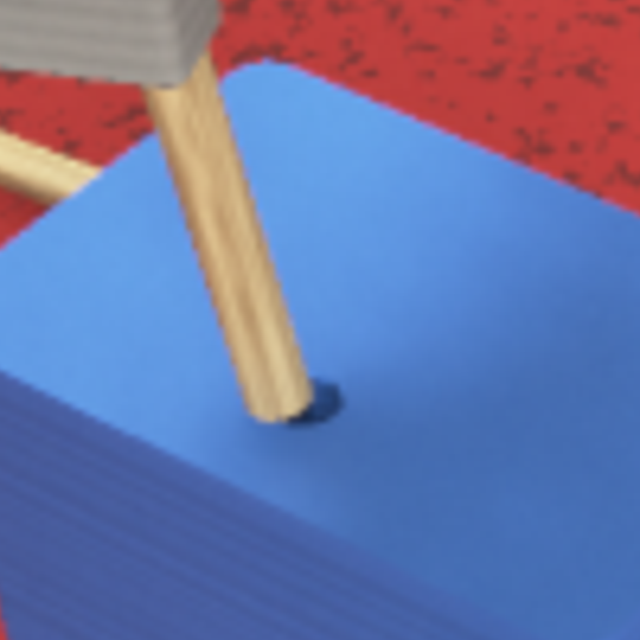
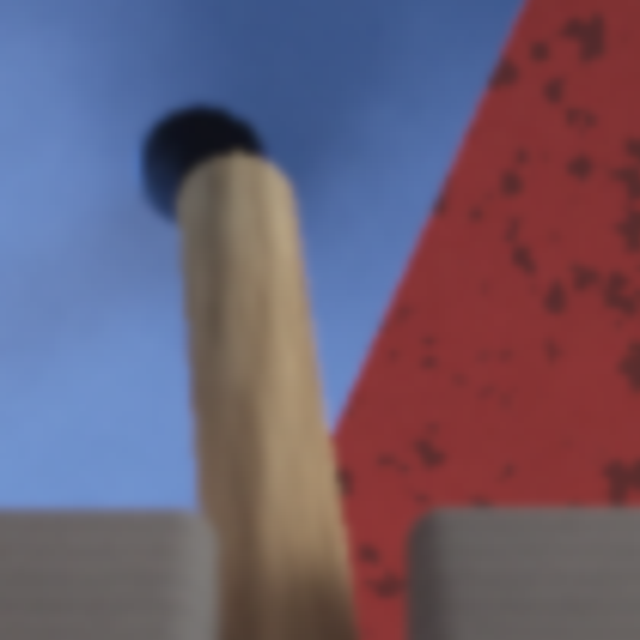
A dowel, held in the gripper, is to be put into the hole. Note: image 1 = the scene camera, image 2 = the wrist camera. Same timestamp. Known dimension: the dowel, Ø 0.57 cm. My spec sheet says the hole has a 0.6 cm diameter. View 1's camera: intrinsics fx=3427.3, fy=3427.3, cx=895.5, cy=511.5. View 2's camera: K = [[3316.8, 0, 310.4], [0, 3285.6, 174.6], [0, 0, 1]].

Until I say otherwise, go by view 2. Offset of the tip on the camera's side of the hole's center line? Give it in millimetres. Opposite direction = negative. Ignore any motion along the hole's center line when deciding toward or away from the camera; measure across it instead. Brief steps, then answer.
View 2: tip at (236, 208), hole at (201, 166)
View 1: tip at (278, 396), hole at (305, 399)
Let g be the gap along the axis, d the offset away from view 2's camera, and s the offset to the right in view 2
s ≈ 1.9 mm
In view 2 it looks 1.9 mm out along the axis: 0.31 g + 0.95 d - 0.02 s = 1.9
In view 1 it looks 0.6 mm out along the axis: 0.75 g + 0.32 d - 0.58 s = 0.6
Solving: g = 1.6 mm, d = 1.5 mm
So: -1.5
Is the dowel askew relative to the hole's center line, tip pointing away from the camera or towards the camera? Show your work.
If it were straight, the dowel would be seen about 19° from end-on
It's seen about 24° from end-on
Its rear end leans 24 - 19 = 5° away from the camera, so its tip points towards the camera
So: towards
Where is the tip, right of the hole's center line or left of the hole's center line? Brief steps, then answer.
Tip at (236, 208), hole at (201, 166)
Gap along the axis ≈ 1.6 mm
Pushed straight in, it lands at (236, 198)
Its miss has a component of 38.2 px right
Scale that way ≈ 20.6 px/mm
Offset = 38.2 / 20.6 = 1.9 mm
So: right
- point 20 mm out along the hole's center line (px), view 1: (275, 214)
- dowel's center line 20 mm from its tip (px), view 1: (221, 217)
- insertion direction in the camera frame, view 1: [0.00, 0.72, 0.70]
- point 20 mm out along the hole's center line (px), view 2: (186, 312)
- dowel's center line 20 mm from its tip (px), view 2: (256, 395)
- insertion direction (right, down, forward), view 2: [0.00, -0.32, 0.95]
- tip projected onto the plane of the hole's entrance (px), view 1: (280, 411)
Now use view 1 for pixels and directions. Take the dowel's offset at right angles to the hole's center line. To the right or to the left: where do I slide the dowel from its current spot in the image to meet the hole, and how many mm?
To the right, 2.2 mm
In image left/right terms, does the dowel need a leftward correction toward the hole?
No
